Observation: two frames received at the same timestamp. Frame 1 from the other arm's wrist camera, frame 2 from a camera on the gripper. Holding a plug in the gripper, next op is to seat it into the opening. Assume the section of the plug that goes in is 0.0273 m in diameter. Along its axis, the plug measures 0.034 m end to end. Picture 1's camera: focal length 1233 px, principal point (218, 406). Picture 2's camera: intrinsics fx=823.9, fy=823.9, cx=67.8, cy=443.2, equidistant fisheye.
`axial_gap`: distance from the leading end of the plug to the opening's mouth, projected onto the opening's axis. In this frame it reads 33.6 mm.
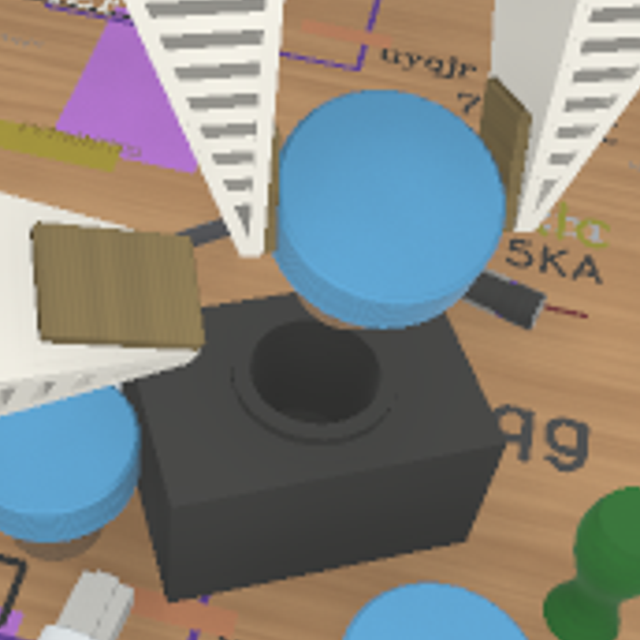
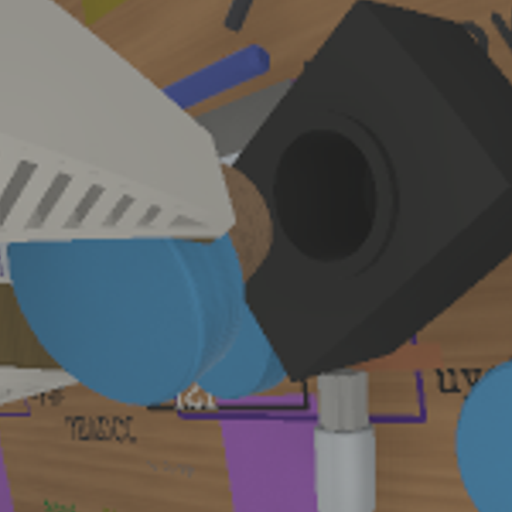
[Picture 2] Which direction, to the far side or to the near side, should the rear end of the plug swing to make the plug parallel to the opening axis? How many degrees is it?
10° to the far side

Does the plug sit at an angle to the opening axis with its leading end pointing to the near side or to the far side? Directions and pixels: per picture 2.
Far side

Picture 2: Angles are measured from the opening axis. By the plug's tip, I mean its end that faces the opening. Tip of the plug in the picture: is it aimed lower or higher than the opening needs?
higher

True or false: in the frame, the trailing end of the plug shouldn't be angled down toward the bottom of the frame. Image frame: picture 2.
True

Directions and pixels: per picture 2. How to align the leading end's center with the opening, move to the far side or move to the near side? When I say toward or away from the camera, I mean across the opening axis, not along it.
Far side

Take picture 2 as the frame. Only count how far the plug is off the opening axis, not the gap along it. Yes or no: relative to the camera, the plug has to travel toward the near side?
No
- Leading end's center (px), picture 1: (349, 274)
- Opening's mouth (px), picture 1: (315, 370)
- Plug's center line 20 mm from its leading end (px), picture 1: (373, 228)
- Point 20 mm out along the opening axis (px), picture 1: (327, 307)
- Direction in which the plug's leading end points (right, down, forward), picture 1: [-0.10, 0.30, 0.95]
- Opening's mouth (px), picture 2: (322, 195)
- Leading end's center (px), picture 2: (217, 218)
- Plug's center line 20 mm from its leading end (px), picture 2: (149, 262)
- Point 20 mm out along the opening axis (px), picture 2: (255, 200)
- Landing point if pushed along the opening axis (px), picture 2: (337, 208)
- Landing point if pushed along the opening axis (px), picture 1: (326, 385)

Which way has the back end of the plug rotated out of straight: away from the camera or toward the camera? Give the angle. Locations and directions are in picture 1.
Toward the camera, 18°

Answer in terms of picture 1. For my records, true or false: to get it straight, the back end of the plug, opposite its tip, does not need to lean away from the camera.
False
